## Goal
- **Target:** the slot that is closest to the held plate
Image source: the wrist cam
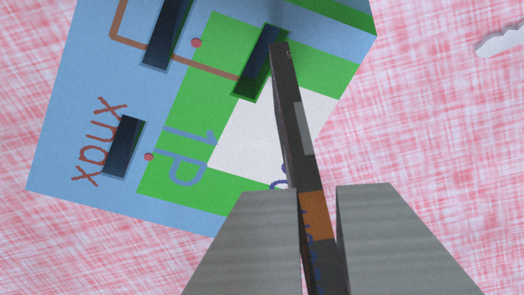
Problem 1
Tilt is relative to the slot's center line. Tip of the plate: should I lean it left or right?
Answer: Right.
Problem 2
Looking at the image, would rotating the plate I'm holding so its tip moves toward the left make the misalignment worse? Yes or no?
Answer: Yes
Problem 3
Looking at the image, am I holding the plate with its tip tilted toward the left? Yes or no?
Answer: Yes
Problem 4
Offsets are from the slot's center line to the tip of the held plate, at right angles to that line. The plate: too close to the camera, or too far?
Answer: Too close
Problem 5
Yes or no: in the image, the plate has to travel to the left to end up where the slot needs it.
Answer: Yes
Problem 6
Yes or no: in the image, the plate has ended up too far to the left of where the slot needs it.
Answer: No
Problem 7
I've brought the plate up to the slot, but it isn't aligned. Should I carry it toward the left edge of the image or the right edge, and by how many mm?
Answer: The left edge, 4 mm
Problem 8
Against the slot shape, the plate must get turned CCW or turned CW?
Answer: CW
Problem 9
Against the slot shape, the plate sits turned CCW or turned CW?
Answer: CCW
